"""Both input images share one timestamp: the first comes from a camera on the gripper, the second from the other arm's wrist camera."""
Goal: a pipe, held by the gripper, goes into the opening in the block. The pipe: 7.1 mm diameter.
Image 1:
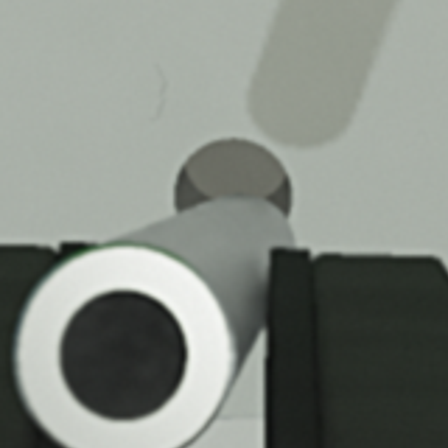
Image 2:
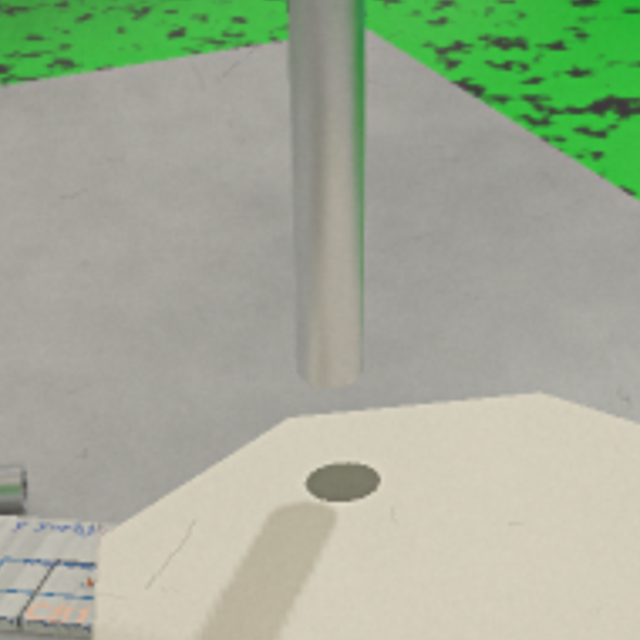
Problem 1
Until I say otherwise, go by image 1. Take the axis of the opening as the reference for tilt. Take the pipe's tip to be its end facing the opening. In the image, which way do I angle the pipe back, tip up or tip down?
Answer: Tip up
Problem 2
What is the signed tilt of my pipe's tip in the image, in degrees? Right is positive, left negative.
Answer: 2°
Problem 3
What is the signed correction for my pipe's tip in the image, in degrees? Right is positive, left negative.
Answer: -2°
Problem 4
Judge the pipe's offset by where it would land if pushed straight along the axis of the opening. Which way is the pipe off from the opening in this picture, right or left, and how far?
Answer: Right, 0.7 mm
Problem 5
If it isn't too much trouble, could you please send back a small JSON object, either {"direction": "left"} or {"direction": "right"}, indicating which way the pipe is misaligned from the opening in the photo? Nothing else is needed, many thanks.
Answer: {"direction": "right"}
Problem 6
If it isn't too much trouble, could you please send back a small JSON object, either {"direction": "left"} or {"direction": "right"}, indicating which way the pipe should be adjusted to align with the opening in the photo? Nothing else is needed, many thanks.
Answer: {"direction": "left"}
